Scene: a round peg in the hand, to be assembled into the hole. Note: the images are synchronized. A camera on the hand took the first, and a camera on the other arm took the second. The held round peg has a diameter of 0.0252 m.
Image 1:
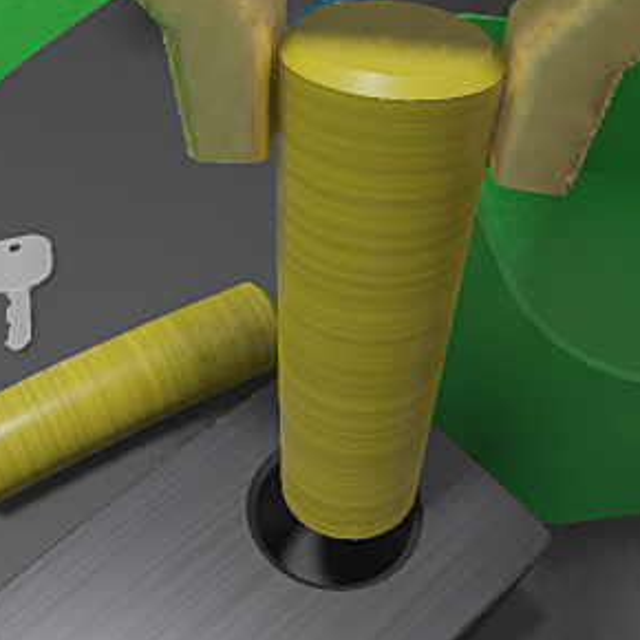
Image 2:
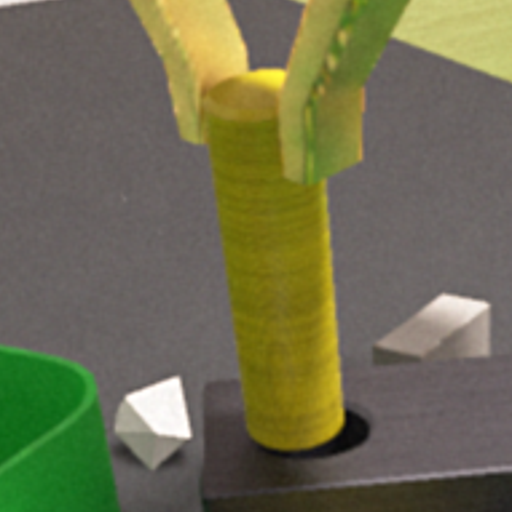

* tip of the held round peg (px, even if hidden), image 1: [349, 486]
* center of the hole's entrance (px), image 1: [335, 508]
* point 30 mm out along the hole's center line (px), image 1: [357, 419]
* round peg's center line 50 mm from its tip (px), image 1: [367, 287]
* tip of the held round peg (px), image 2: [295, 426]
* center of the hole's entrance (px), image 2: [312, 427]
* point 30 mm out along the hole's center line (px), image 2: [303, 322]
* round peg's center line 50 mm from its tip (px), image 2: [277, 253]
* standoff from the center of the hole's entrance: 1.4 mm
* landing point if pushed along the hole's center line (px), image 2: [295, 430]
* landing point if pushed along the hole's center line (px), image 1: [348, 490]
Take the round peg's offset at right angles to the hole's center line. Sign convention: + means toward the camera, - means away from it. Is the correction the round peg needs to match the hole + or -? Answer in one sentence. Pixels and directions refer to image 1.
The correction is +.
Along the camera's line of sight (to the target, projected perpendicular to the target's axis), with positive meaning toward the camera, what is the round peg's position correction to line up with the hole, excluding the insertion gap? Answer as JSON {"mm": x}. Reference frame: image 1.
{"mm": 4.3}
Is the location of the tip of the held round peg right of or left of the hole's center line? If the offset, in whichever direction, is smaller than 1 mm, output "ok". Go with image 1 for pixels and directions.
right
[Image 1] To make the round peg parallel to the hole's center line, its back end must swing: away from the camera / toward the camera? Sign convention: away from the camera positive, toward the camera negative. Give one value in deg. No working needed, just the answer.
-4
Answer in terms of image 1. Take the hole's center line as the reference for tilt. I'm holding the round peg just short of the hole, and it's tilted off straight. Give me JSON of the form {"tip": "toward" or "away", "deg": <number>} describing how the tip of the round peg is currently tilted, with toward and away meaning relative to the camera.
{"tip": "toward", "deg": 4}
